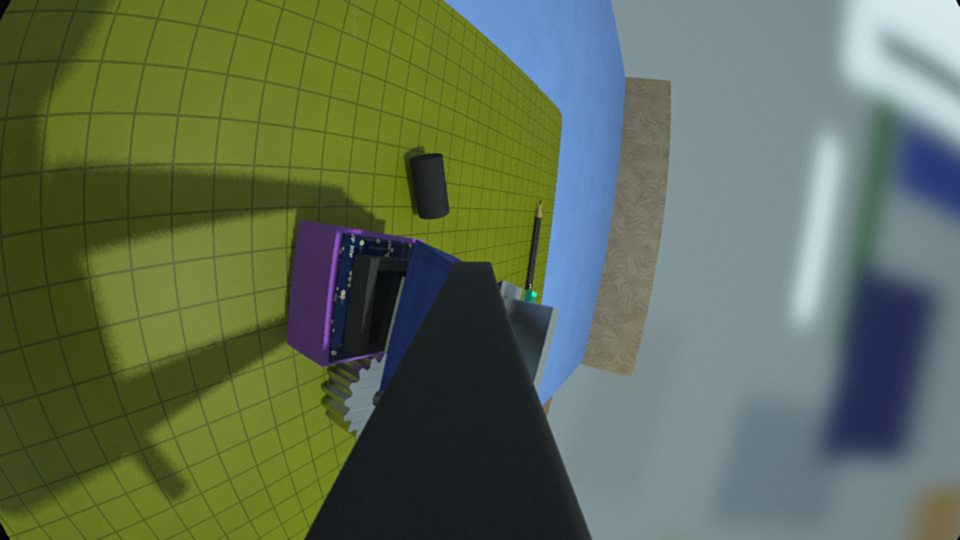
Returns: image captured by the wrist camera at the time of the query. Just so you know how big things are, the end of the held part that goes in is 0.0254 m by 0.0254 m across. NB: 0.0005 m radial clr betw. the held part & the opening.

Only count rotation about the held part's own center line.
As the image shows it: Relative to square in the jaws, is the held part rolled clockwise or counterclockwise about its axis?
clockwise

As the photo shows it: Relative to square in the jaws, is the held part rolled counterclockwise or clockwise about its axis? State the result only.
clockwise

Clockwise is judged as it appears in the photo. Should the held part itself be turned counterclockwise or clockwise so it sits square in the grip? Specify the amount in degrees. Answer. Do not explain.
32° counterclockwise

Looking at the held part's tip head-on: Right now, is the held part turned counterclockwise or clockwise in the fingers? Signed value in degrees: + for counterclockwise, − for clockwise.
32
